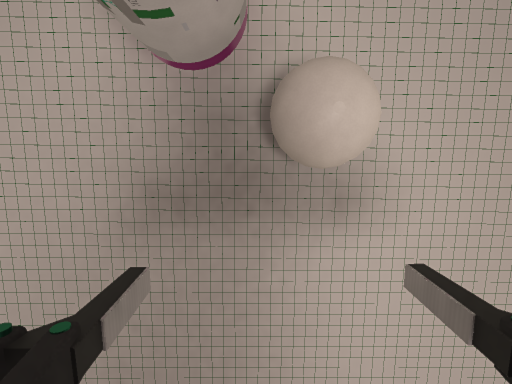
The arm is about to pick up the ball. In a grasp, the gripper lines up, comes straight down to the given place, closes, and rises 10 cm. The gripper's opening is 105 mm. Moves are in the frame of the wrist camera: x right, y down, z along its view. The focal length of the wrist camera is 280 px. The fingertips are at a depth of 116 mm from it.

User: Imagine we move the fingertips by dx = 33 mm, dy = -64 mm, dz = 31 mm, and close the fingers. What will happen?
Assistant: It's held firmly, and lifts cleanly.

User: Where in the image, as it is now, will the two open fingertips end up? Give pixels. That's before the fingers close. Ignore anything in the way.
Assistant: (235, 137) and (435, 136)

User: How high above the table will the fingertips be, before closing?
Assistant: 31 mm
